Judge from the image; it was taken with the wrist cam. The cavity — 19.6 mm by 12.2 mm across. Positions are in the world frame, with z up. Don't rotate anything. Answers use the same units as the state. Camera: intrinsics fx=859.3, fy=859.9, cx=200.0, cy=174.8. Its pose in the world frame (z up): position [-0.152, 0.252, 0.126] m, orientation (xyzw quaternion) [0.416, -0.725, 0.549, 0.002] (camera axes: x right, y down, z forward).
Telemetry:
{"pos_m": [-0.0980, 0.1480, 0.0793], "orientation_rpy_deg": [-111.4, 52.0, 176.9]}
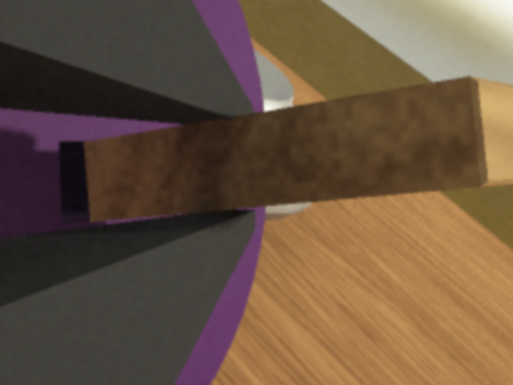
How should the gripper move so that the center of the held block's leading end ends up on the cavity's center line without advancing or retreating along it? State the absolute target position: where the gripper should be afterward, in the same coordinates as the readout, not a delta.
[-0.0979, 0.1456, 0.0795]
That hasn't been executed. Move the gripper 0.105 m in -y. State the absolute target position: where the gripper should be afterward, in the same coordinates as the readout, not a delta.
[-0.0980, 0.0430, 0.0793]
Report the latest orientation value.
[-111.4, 52.0, 176.9]
